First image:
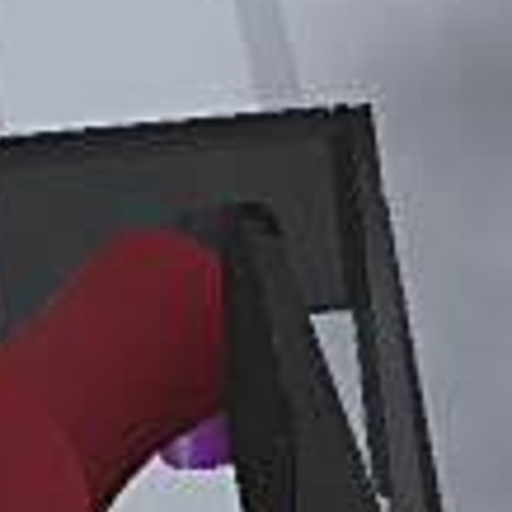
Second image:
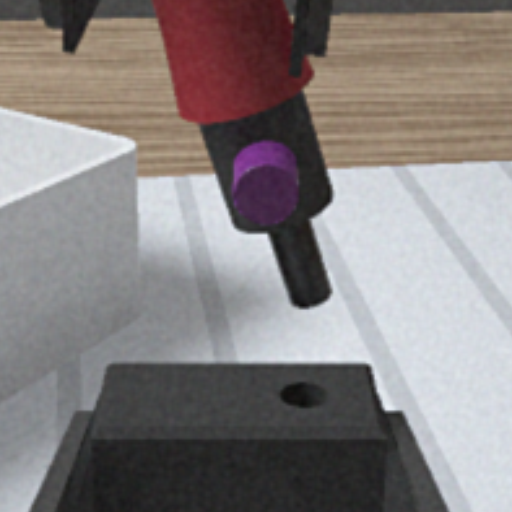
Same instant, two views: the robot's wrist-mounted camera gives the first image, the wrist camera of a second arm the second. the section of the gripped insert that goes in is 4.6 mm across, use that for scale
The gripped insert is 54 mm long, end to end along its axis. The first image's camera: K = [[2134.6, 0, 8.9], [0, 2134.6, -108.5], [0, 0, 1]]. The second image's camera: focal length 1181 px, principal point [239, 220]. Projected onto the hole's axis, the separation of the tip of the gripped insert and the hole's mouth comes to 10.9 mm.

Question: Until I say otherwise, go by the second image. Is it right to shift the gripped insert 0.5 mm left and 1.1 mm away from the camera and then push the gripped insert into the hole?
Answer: No. That move goes the wrong way. Tilt the gripped insert's tail end 17° right and 4° away from the camera, pivoting on its tip. Move the gripped insert 0.5 mm left and 1.1 mm towards the camera. Then guide it straight in.
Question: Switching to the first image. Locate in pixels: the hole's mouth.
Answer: [249, 234]
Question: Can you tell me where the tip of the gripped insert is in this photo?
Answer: [256, 244]
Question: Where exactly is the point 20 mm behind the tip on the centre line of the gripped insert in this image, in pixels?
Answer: [173, 316]
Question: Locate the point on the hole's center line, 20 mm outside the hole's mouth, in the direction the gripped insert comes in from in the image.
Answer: [250, 282]
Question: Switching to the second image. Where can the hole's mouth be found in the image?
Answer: [303, 395]
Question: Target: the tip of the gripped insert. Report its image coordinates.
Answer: [311, 297]
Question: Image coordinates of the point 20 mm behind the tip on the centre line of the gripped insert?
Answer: [255, 122]
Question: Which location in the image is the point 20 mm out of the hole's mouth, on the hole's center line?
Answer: [308, 219]
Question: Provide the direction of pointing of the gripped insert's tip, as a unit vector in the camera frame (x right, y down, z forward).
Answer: [0.29, 0.87, 0.40]
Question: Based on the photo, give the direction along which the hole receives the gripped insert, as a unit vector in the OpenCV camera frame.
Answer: [0.00, 0.93, 0.38]
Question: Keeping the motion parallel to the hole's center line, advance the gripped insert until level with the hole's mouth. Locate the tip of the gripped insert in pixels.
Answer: [309, 389]
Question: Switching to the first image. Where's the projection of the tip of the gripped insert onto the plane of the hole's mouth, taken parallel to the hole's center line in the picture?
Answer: [255, 220]
